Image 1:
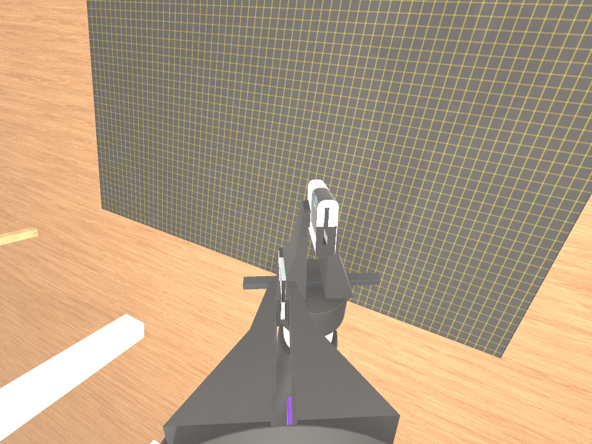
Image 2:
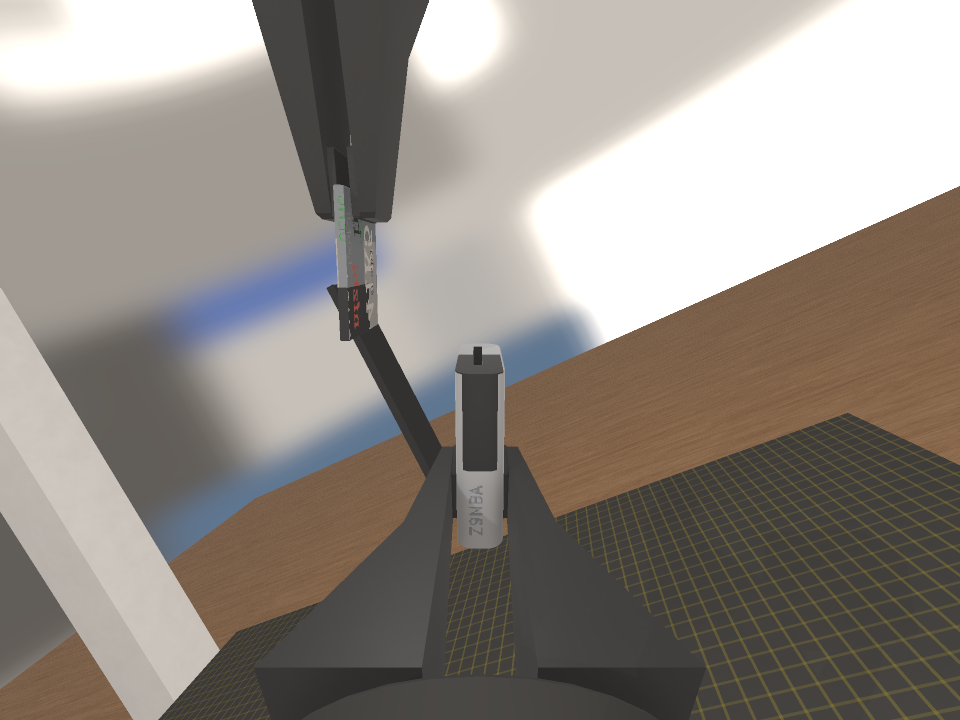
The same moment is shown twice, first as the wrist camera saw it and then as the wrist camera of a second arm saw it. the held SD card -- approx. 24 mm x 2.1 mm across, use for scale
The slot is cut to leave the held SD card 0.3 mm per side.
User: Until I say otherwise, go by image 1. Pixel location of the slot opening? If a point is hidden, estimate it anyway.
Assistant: [325, 226]
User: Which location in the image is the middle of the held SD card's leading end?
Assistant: [280, 265]
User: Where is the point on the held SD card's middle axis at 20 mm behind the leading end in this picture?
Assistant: [281, 285]
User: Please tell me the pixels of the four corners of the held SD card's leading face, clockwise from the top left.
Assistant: [278, 247], [282, 247], [281, 282], [277, 282]
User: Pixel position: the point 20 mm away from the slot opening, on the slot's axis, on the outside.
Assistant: [332, 241]
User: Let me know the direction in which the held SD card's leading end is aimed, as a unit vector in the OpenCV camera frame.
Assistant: [-0.10, -0.39, 0.92]
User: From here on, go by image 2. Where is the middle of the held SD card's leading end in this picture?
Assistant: [361, 332]
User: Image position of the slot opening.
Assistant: [477, 354]
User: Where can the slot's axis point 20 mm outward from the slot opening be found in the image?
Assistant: [477, 285]
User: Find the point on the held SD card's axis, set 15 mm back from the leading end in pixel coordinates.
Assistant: [359, 269]
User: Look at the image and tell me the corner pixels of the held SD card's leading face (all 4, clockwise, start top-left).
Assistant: [340, 341], [370, 324], [378, 324], [349, 341]
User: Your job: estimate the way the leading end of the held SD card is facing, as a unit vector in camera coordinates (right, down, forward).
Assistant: [-0.03, 0.97, 0.23]
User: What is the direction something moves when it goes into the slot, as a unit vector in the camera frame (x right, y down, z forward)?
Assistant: [0.00, 0.97, 0.23]
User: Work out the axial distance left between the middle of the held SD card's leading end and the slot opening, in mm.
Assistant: 10.2
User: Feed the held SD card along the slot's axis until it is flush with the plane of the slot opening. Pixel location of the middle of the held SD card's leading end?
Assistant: [363, 372]
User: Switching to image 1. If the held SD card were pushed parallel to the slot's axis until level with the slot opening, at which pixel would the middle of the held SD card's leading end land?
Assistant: [279, 256]
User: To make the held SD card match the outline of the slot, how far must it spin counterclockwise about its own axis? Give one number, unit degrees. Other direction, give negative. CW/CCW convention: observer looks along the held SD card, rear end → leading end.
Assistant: 1.7
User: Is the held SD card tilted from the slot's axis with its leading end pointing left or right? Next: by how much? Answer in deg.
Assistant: 1.6° left
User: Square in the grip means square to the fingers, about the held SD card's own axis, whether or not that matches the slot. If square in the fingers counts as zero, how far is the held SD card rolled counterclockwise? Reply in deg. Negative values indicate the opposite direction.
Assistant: -1.7
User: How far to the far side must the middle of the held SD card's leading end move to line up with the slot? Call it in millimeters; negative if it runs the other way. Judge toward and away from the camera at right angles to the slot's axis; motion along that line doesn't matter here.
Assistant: -13.8
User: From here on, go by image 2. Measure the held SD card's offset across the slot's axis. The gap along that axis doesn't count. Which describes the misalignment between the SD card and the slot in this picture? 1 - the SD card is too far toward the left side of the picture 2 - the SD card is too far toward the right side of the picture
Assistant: 1
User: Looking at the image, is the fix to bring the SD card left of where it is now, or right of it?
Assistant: The fix is to bring it right.
